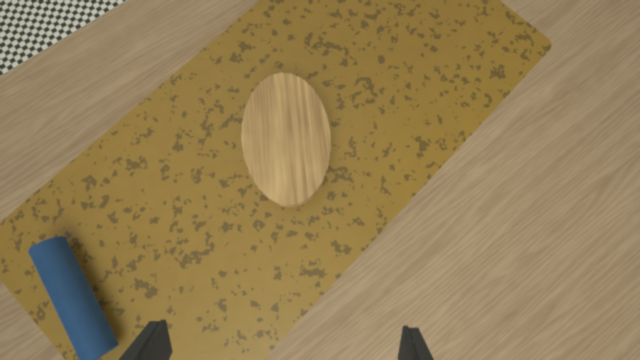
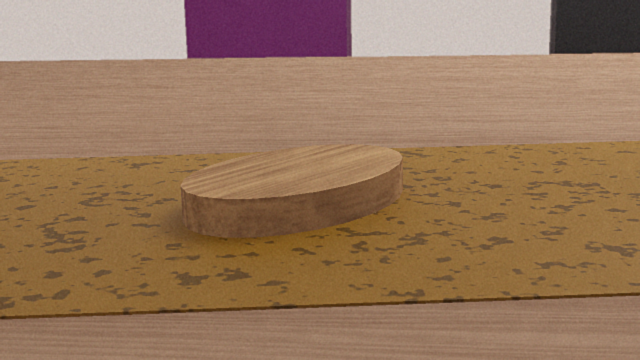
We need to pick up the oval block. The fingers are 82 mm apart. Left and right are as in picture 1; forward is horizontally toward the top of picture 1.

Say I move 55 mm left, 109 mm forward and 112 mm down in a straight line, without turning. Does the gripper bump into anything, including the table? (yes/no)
no
